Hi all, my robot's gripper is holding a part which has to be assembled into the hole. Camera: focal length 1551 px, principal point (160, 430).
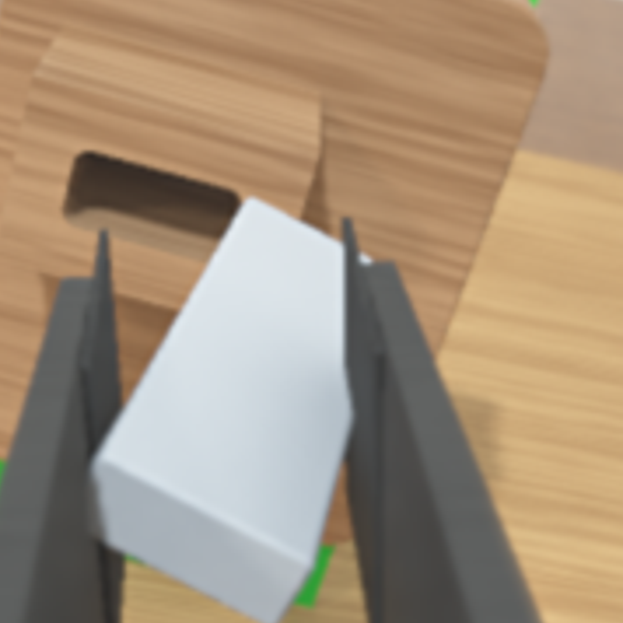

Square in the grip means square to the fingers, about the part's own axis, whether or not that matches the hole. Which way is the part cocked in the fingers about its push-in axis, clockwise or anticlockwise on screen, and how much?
clockwise, 28°
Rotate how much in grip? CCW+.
+28°
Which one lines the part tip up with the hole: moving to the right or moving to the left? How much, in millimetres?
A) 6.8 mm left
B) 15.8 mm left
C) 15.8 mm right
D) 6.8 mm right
B
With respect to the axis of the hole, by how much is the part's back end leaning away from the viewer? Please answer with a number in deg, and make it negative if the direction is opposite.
-1
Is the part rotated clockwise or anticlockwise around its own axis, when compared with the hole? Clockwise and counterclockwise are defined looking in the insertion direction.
clockwise
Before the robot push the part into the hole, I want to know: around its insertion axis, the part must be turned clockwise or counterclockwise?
Counterclockwise
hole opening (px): (151, 208)
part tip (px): (307, 259)
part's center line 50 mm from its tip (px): (202, 509)
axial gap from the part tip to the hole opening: 11.3 mm
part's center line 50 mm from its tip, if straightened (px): (300, 537)
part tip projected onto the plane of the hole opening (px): (308, 218)
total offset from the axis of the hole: 15.8 mm
